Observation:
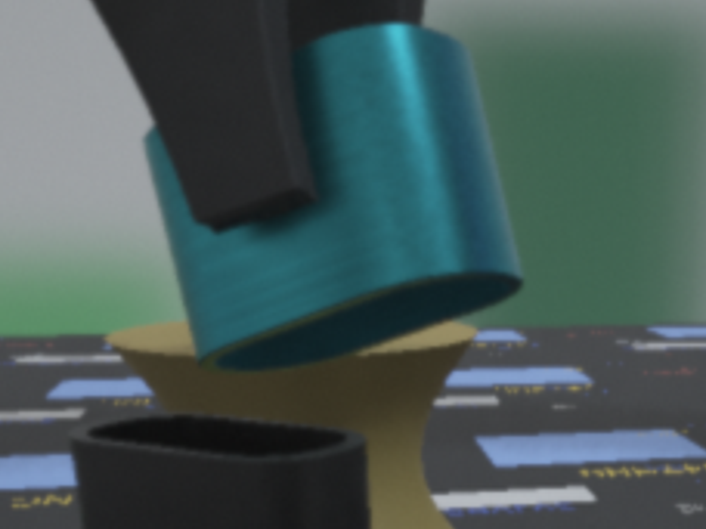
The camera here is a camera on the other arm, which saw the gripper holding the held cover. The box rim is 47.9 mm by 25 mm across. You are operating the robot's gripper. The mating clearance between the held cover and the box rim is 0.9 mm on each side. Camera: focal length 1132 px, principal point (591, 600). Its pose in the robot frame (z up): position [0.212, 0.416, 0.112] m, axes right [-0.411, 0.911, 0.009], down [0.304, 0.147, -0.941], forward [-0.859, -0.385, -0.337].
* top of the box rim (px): (216, 434)
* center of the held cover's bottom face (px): (359, 328)
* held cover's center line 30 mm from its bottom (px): (313, 135)
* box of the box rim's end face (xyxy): [69, 412, 365, 460]
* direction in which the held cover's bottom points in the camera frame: [0.23, 0.97, 0.06]
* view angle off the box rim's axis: 79°
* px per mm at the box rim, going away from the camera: 1.3
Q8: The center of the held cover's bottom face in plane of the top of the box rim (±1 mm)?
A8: no
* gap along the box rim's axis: 15 mm
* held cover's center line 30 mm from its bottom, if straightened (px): (347, 118)
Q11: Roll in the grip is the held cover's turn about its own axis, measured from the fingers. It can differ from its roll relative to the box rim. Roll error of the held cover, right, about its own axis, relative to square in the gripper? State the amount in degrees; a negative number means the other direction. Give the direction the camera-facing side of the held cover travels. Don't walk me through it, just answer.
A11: -11
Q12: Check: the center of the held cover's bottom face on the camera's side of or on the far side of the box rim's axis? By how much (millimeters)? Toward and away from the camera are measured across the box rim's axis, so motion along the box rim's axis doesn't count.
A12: Unclear from this view: somewhere between 2 mm to the far side and 12 mm to the far side. A closer look or another angle would help.
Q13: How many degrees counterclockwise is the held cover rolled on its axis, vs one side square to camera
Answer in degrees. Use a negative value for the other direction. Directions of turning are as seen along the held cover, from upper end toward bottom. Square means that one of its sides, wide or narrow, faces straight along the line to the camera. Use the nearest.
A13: -34
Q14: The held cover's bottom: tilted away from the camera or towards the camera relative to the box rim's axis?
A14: towards
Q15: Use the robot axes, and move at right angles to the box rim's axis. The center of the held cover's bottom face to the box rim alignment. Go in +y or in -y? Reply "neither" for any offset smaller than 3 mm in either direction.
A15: -y
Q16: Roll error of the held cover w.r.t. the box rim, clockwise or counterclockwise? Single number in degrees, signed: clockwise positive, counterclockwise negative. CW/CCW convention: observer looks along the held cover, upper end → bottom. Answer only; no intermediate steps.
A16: -1
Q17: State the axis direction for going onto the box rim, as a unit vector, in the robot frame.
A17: [0.00, 0.00, -1.00]
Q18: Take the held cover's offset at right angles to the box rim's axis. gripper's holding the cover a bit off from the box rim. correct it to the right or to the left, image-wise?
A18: to the left
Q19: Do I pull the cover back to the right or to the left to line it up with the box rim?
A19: left
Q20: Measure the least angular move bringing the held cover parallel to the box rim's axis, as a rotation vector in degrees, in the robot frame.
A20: [-19, 9, 0]
